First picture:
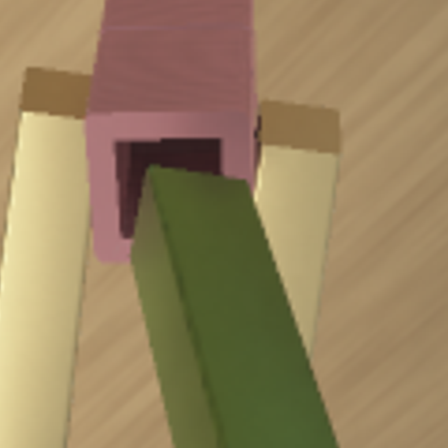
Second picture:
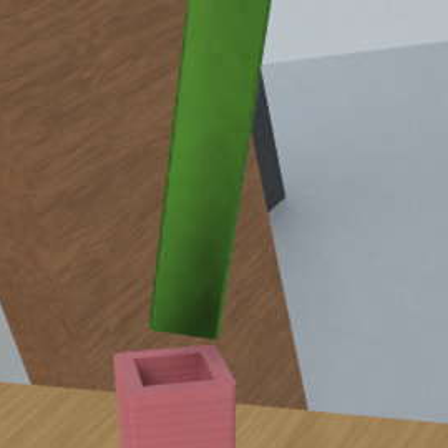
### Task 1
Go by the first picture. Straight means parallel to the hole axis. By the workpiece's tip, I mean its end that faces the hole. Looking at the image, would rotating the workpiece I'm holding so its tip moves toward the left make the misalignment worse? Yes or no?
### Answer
Yes
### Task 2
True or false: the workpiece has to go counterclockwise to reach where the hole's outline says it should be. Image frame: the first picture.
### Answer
True.
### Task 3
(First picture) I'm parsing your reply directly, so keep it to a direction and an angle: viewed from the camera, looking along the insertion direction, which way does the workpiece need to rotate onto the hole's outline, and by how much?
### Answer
counterclockwise 14°
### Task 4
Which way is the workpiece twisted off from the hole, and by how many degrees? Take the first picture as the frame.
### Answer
Clockwise, 14°
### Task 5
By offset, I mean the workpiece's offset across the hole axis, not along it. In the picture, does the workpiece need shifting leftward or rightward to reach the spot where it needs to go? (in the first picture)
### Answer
It needs shifting leftward.
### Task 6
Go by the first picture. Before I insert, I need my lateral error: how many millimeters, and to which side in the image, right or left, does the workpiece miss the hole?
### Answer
2.0 mm, right
